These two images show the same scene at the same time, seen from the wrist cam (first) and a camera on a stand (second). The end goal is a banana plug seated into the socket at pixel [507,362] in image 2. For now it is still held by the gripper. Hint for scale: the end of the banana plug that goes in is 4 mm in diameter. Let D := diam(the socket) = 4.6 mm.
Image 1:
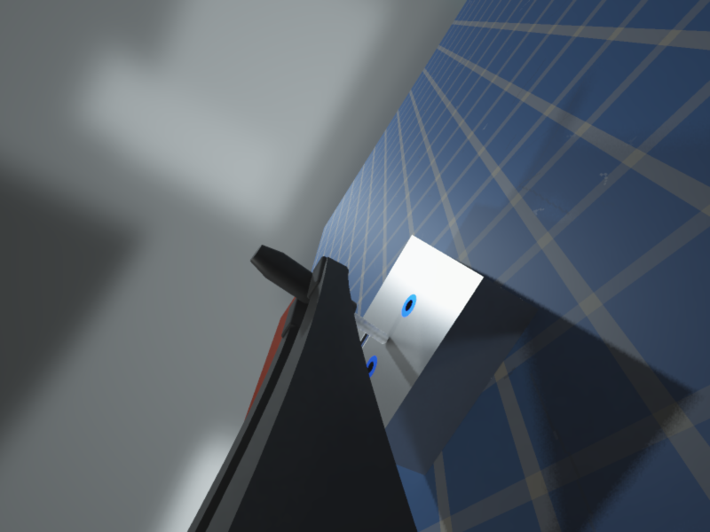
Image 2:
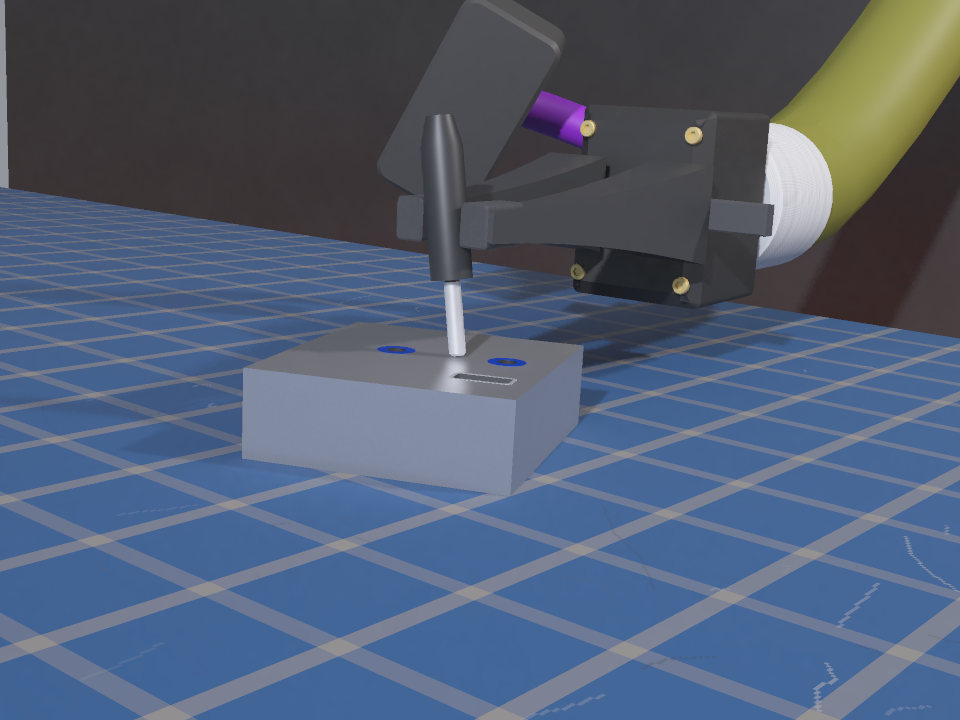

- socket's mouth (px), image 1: (370, 367)
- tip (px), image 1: (386, 340)
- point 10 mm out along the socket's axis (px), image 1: (347, 356)
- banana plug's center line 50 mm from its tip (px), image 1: (270, 262)
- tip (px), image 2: (457, 355)
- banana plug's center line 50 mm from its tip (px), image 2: (441, 140)
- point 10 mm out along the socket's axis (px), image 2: (509, 319)
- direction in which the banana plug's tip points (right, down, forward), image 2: [0.07, 0.99, 0.12]
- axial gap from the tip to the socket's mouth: 0 mm
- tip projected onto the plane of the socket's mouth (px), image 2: (457, 356)
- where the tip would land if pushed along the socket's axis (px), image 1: (386, 340)
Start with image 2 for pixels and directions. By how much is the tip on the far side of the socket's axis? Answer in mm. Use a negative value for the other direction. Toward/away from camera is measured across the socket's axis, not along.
+3
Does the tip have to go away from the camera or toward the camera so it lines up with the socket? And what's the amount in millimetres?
toward, 3 mm
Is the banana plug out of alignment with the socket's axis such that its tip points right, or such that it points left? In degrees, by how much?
right, 7°
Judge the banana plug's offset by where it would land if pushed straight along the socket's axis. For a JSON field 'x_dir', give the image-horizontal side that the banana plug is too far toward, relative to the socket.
left
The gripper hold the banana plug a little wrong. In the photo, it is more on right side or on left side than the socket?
Left side
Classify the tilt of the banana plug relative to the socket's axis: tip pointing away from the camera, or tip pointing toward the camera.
toward
